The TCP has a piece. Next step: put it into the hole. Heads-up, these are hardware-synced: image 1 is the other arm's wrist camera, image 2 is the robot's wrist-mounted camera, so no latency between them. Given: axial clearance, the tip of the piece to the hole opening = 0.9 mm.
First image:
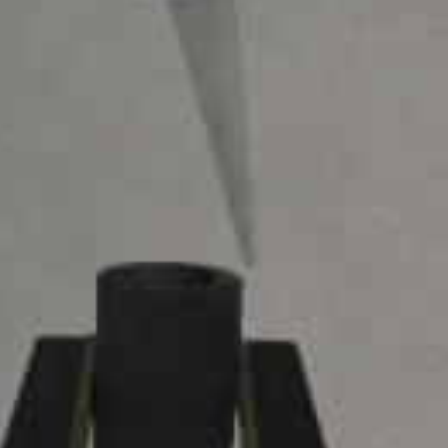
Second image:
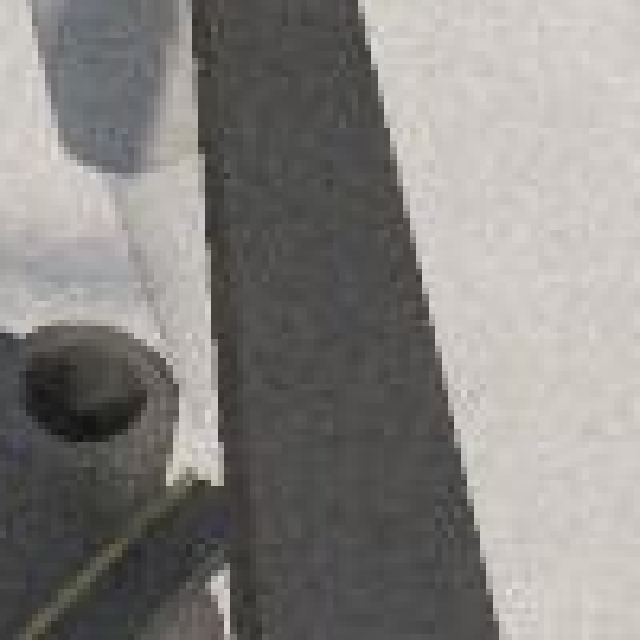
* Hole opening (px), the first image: (170, 275)
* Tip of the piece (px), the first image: (251, 265)
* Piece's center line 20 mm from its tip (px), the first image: (224, 121)
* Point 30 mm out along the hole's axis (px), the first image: (182, 43)
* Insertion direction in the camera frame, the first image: [-0.05, 0.96, 0.27]
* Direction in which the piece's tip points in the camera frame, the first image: [0.19, 0.92, 0.35]
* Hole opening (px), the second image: (83, 392)
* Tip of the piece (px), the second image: (200, 422)
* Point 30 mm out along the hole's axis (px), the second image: (108, 188)
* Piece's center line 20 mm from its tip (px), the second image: (172, 279)
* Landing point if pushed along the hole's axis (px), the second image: (199, 427)
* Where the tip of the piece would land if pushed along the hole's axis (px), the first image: (251, 271)
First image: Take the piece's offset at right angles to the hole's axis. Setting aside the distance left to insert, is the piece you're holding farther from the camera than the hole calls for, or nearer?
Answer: Farther
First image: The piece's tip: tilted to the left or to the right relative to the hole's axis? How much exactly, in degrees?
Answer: 14° right
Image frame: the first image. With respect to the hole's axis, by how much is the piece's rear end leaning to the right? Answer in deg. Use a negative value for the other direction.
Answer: -14
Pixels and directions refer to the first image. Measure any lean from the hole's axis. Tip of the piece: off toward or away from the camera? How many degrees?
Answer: Away, 6°
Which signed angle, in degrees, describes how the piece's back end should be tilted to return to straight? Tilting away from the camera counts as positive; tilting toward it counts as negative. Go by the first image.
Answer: +6°
